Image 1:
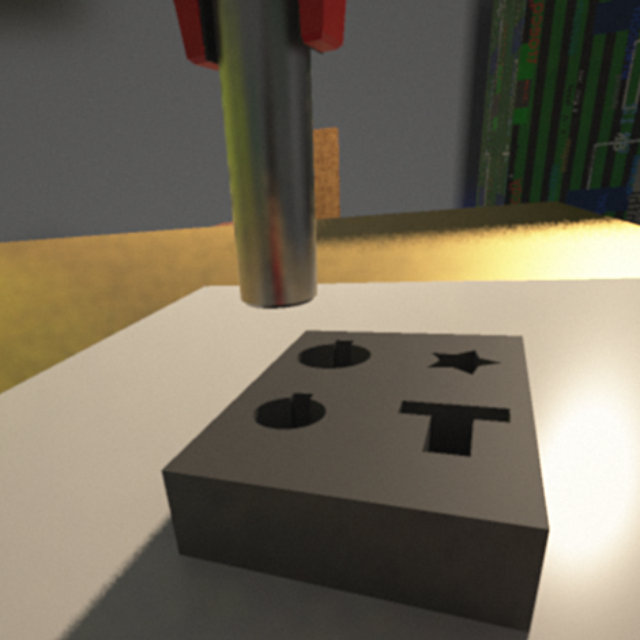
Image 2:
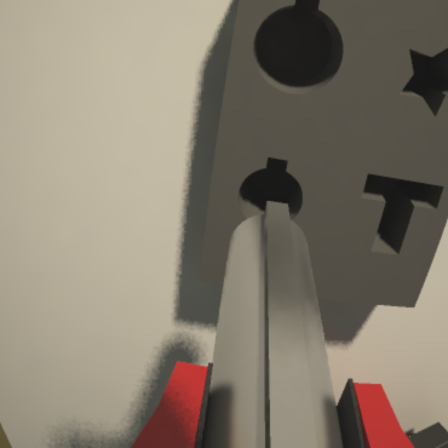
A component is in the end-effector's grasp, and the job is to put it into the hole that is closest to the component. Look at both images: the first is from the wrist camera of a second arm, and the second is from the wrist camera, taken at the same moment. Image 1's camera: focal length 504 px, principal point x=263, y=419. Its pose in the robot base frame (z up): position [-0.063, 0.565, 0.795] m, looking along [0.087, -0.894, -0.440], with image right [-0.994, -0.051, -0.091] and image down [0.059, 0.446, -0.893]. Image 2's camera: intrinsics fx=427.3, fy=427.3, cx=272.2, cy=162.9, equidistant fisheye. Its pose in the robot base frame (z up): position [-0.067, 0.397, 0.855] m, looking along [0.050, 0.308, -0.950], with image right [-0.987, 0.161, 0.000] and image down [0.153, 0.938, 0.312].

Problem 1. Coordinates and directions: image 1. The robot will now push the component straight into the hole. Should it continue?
Yes. It's lined up and straight, so slide it straight in.

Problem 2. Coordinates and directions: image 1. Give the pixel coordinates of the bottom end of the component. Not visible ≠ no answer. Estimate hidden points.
x=279, y=300

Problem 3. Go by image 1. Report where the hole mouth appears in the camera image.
x=289, y=412

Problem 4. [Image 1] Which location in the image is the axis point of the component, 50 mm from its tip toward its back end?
x=263, y=41

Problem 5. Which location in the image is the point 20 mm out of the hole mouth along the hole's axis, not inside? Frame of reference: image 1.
x=283, y=338

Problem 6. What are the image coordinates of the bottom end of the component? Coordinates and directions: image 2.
x=268, y=246

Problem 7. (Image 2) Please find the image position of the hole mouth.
x=270, y=198

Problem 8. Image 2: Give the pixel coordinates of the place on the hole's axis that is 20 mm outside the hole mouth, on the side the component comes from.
x=270, y=229

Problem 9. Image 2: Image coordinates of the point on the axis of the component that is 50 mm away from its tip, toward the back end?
x=271, y=420

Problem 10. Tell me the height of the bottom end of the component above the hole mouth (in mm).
29.5 mm

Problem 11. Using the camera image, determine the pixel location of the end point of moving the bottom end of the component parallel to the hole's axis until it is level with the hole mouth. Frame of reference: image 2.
x=269, y=198

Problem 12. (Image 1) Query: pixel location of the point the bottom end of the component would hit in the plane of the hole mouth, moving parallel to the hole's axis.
x=287, y=412

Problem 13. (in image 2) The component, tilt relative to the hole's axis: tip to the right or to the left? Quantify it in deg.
left, 1°

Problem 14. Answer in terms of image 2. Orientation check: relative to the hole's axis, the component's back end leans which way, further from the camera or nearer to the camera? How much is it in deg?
0°
